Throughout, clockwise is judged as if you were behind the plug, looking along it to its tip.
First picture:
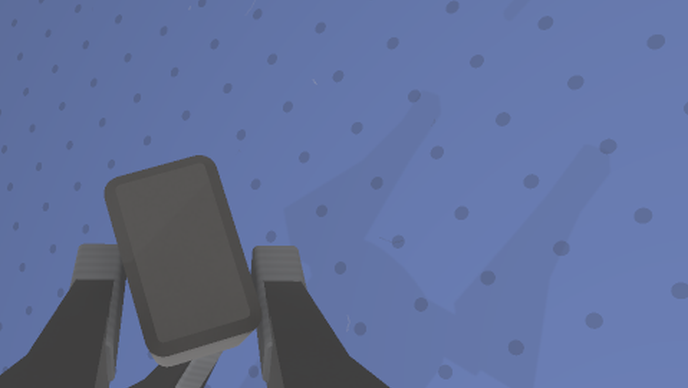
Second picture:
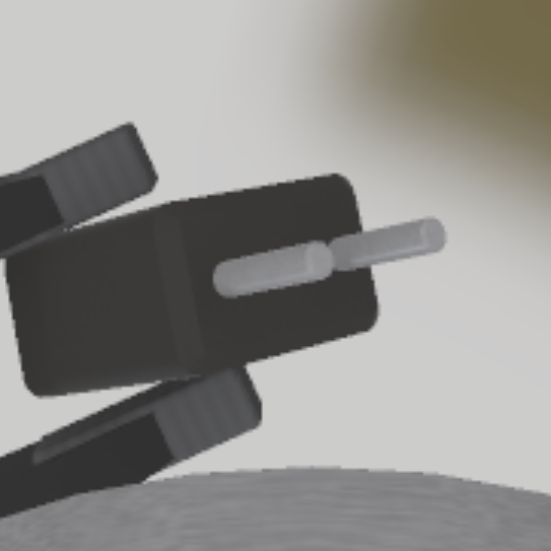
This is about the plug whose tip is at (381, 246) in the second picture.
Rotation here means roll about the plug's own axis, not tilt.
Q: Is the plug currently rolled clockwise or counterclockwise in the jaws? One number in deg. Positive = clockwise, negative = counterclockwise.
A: -17
